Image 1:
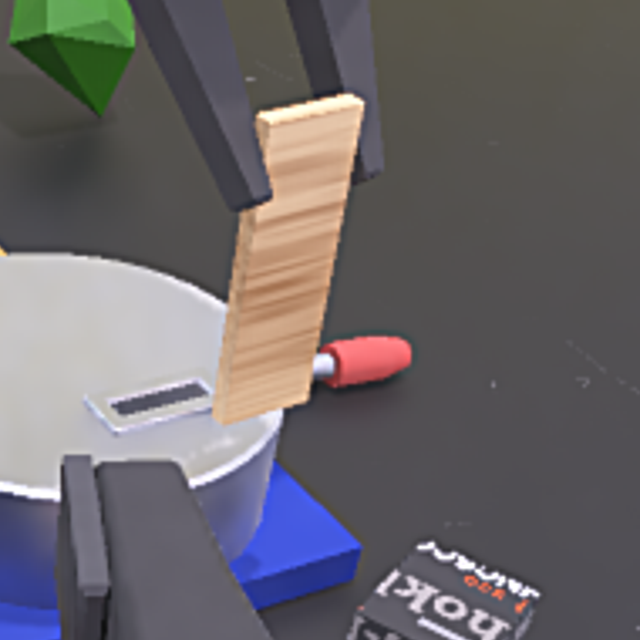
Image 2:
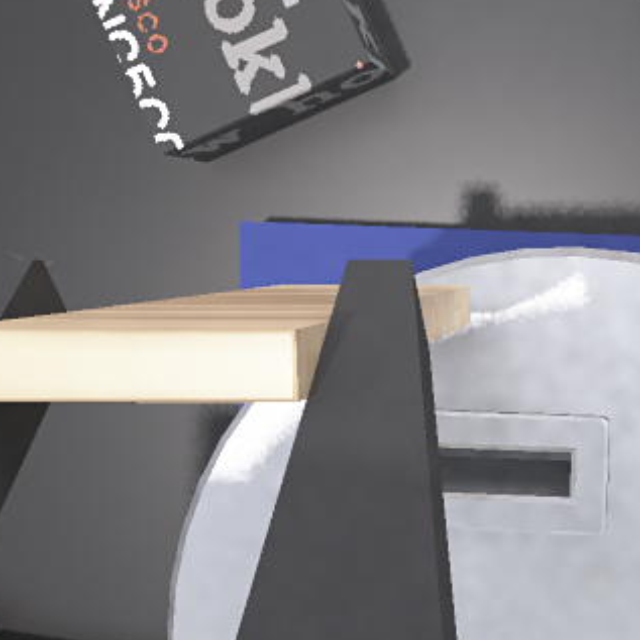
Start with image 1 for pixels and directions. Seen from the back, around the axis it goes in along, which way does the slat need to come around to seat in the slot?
Clockwise
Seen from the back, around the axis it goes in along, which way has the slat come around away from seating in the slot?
Counterclockwise
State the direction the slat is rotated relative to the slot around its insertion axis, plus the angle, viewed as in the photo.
counterclockwise, 2.1°
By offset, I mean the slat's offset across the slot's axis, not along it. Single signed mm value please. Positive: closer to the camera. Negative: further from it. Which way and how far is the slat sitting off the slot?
8.0
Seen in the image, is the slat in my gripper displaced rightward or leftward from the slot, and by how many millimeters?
Rightward, 18.9 mm
